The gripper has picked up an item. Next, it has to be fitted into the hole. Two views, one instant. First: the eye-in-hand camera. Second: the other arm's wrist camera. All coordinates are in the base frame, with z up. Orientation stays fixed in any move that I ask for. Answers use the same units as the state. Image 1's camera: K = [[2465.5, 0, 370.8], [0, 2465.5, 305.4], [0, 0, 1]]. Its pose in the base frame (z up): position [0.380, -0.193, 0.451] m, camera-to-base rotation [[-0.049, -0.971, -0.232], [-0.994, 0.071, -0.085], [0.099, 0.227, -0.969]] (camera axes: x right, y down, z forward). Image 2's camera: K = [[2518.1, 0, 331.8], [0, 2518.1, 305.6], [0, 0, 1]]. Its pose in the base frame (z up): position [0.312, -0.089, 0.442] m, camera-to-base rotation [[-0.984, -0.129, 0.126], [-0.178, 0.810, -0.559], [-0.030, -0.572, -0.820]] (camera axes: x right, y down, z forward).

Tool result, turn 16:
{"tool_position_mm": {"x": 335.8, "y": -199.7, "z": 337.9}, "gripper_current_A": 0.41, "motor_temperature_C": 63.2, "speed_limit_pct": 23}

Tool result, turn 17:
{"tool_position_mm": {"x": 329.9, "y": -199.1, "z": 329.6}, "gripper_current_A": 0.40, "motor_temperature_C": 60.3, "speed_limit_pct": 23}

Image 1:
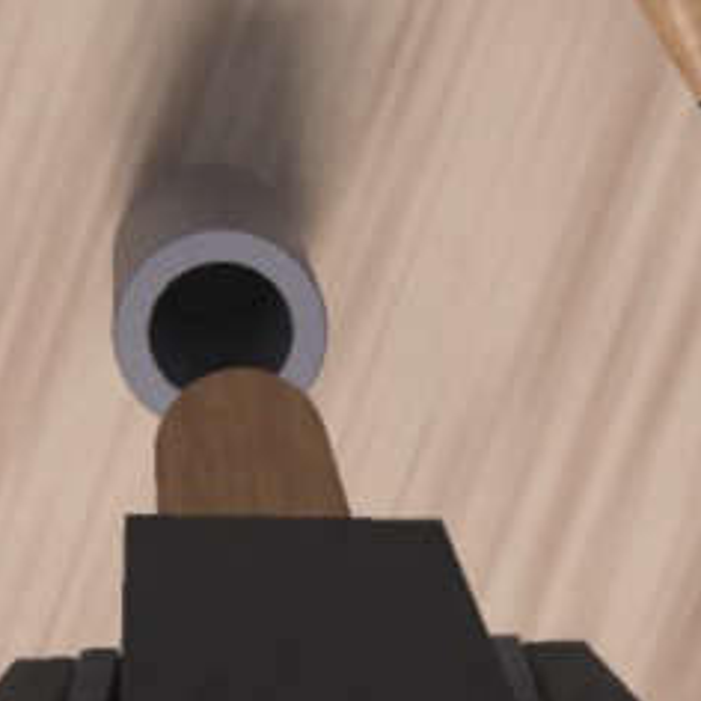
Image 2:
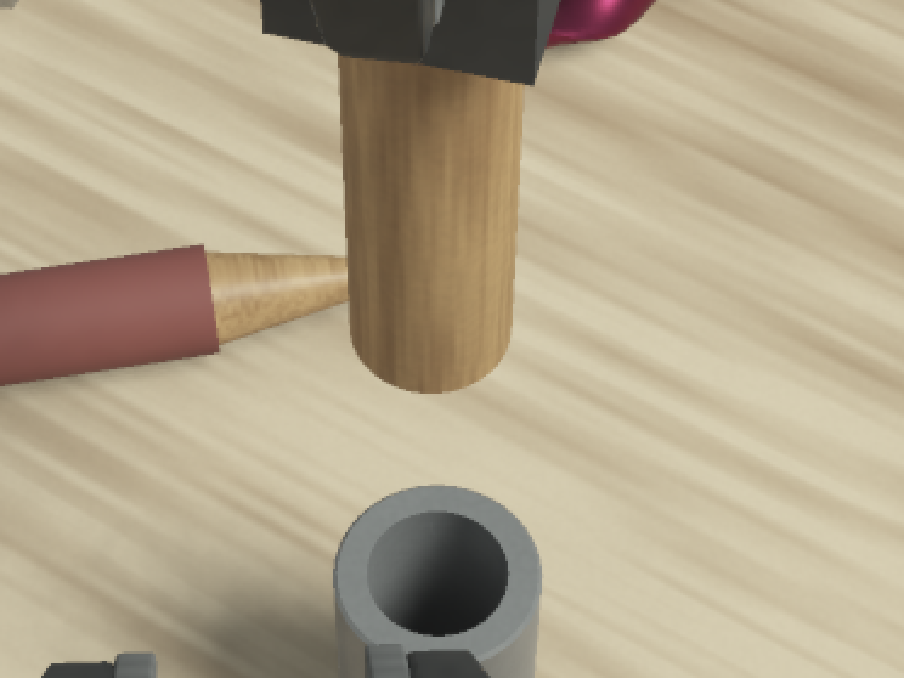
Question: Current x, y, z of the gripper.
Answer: {"x": 329.9, "y": -199.1, "z": 329.6}
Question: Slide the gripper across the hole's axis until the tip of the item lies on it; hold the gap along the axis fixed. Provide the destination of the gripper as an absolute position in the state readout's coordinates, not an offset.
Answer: {"x": 329.2, "y": -199.1, "z": 329.6}
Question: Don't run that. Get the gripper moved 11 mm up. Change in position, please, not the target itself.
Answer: {"x": 0.0, "y": 0.0, "z": 11.0}
